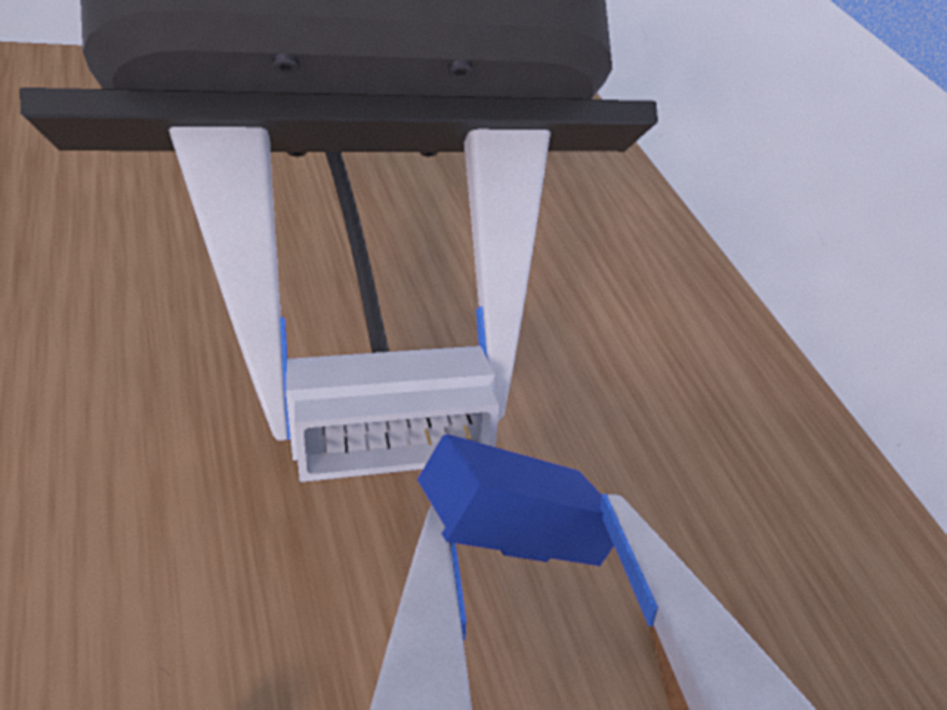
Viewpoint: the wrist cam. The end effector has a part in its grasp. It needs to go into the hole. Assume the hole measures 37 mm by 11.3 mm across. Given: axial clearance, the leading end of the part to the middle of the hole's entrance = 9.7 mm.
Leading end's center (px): (504, 475)
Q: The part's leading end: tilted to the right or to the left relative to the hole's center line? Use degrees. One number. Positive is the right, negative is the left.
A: -11.6
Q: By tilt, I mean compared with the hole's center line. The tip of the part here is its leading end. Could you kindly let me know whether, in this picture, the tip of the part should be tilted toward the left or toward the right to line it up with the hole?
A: The tip should be tilted toward the right.
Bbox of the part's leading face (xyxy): [414, 431, 581, 511]
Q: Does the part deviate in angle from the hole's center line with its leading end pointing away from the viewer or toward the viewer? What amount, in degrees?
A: 3.2° toward
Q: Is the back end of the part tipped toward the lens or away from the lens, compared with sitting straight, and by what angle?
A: Away from the lens, 3.2°
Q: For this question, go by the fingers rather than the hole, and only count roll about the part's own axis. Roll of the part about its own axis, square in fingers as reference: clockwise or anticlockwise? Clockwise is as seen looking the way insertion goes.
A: Clockwise
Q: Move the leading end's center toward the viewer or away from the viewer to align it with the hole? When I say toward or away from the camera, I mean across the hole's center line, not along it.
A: Toward
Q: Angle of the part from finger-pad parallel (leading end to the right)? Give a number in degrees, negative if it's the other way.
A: -17.8
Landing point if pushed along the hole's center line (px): (491, 446)
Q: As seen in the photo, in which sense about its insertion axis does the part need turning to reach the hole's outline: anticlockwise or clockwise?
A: anticlockwise
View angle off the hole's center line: 36.8°
